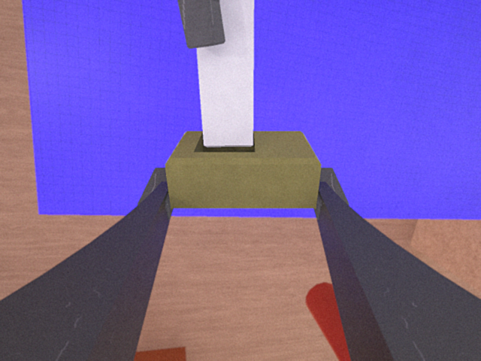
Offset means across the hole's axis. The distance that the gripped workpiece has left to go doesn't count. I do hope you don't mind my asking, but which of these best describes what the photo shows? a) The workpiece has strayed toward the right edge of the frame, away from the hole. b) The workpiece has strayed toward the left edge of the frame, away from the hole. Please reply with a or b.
a
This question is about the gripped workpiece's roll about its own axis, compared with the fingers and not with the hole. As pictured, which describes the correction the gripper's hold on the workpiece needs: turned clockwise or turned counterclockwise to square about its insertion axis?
It needs to be turned clockwise.
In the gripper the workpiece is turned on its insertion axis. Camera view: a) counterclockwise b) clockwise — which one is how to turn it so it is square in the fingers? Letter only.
b
